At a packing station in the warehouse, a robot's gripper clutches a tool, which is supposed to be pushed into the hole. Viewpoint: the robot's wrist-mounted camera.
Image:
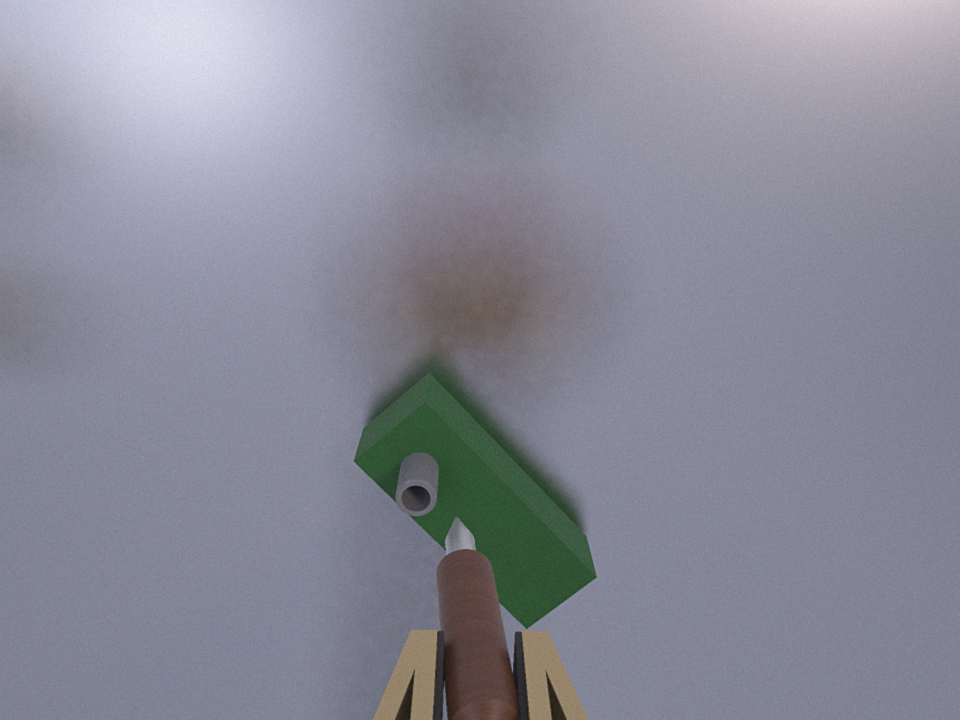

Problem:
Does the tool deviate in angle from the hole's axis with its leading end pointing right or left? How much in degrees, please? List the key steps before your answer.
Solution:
Leading end at (456, 519)
50 mm back along its center line: (479, 684)
If it were straight, that would be at (452, 684)
The difference has a component of 27.2 px right
At about 6.55 px/mm, that's 27.2 / 6.55 = 4.2 mm
Its back end leans asin(4.2 / 50) = 5° that way, so its leading end points left
Final answer: left, 5°
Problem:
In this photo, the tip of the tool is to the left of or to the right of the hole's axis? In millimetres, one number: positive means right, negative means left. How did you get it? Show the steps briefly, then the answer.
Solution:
Leading end at (456, 519), hole at (416, 498)
Gap along the axis ≈ 5.8 mm
Pushed straight in, it lands at (457, 505)
Its miss has a component of 41.5 px right
Scale that way ≈ 4.67 px/mm
Offset = 41.5 / 4.67 = 8.9 mm
Final answer: 8.9
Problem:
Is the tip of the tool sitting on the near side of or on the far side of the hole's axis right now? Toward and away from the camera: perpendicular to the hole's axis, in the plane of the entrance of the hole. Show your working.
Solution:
Leading end at (456, 519), hole at (416, 498)
Gap along the axis ≈ 5.8 mm
Pushed straight in, it lands at (457, 505)
Its miss has a component of 4.3 px to the far side
Scale that way ≈ 4.16 px/mm
Offset = 4.3 / 4.16 = 1.0 mm
Final answer: far side
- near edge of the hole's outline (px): (416, 485)
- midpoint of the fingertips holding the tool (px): (478, 653)
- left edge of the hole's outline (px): (401, 497)
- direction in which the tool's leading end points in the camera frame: [-0.10, -0.33, 0.94]
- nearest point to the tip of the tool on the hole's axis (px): (414, 511)
